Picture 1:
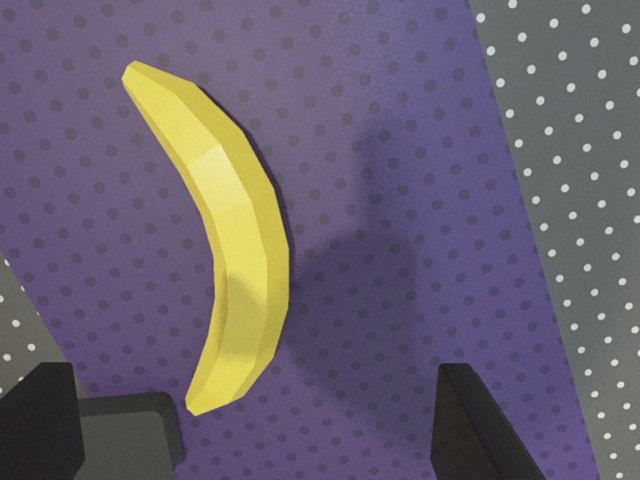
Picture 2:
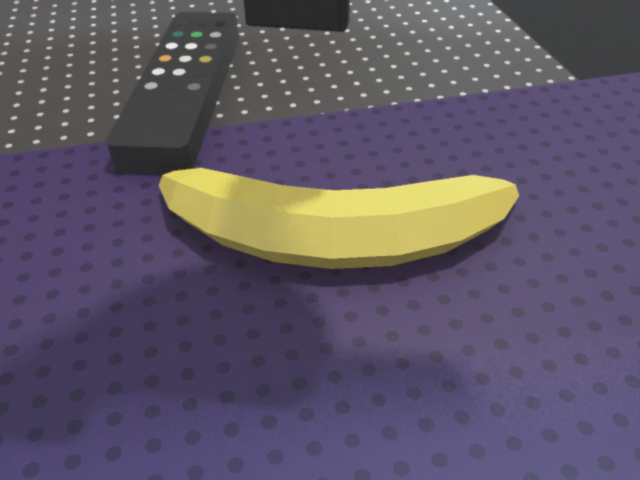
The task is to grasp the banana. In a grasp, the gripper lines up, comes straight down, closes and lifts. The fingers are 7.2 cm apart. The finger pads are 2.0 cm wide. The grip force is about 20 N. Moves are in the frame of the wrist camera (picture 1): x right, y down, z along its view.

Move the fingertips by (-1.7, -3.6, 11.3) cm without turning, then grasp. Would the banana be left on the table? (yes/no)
no
